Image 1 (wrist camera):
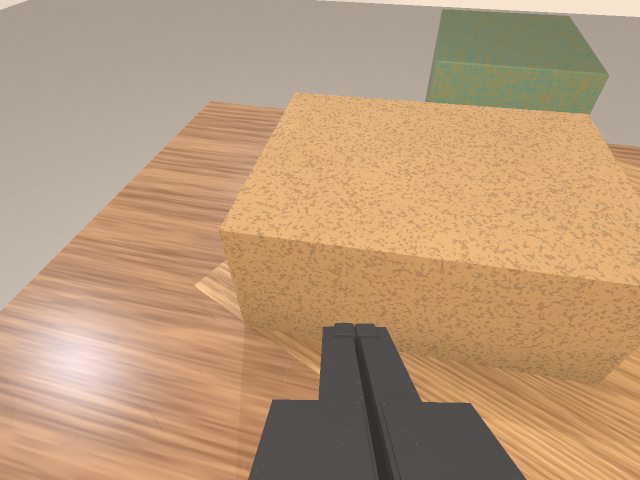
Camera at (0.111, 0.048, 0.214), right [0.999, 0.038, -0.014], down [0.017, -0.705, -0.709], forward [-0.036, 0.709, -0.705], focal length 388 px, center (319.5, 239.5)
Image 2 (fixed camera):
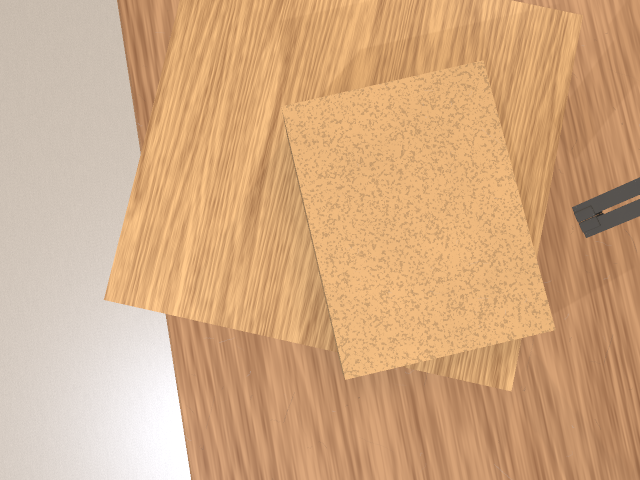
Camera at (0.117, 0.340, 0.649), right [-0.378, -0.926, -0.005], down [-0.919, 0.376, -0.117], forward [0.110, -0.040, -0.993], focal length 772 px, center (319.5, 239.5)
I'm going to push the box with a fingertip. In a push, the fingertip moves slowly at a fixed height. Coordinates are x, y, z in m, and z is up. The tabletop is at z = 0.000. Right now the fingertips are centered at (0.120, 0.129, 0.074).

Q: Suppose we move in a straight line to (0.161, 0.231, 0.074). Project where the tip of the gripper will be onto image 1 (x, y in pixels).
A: (421, 191)

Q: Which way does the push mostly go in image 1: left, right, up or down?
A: up

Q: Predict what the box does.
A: It slides along with almost no turn.
